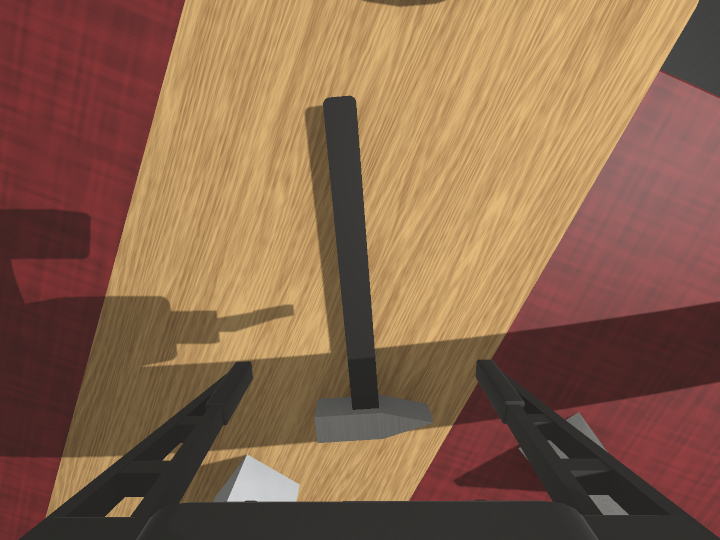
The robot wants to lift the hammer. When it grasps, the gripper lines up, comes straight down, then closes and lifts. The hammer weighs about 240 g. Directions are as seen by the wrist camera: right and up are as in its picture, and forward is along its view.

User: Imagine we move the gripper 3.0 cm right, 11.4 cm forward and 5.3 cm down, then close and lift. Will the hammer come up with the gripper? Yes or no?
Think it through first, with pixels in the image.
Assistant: Open fingertips: [347, 397] and [463, 396]
Their height above the table: 1.2 cm
Way in: clear.
The fingers overlap it by 0.4 cm from their tips.
Width at the pads: 1.8 cm
Once gripped, the pads press on it head-on.
Weight: about 240 g
Center of mass: [361, 398], 0.3 cm horizontally from the middle of where it's gripped
The pads can hold that.
Answer: Yes
